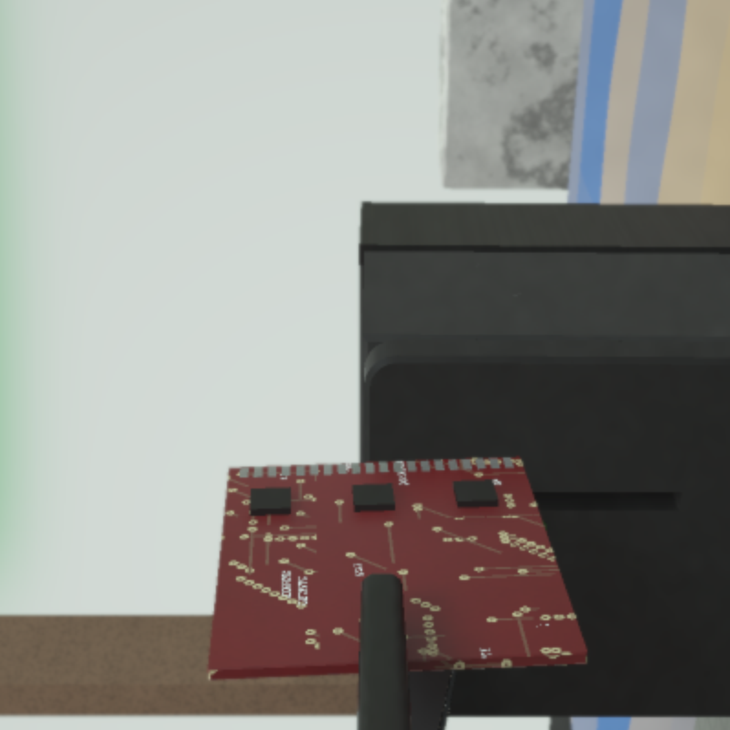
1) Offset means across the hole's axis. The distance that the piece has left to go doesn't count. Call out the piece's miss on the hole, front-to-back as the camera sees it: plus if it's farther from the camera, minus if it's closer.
-15.4 mm
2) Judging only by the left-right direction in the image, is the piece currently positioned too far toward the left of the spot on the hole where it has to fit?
Yes
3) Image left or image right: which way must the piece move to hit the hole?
Image right
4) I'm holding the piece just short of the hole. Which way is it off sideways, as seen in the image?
Left.
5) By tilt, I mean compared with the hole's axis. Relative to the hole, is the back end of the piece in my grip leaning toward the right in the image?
Yes
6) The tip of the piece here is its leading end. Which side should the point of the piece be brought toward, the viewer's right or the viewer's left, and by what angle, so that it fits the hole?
The viewer's right, 2.9°
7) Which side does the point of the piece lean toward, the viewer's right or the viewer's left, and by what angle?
The viewer's left, 2.9°
